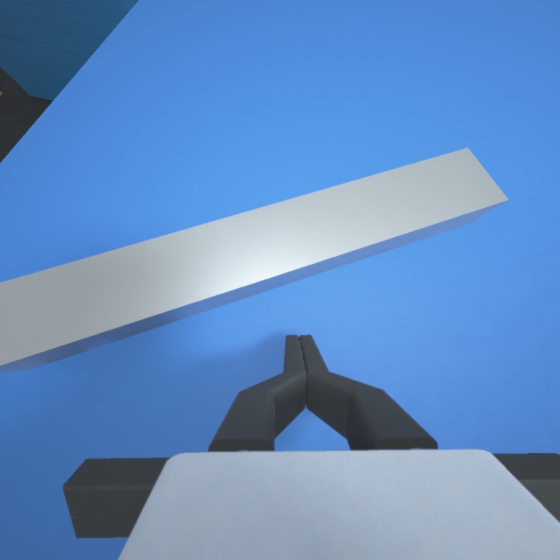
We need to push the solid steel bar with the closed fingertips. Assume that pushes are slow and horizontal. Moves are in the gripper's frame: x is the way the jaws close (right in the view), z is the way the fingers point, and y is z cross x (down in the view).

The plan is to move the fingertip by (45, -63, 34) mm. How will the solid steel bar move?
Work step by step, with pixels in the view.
The push goes from (298, 350) to (370, 222).
In the view, it goes mostly up.
The center of mass is at (263, 251). Projected to the push's height, it's at (264, 255).
The push's line passes right of the center of mass.
Pushing up, right of the center of mass, turns it counterclockwise.
Answer: It slides, and turns counterclockwise by about 10° (seen from above).
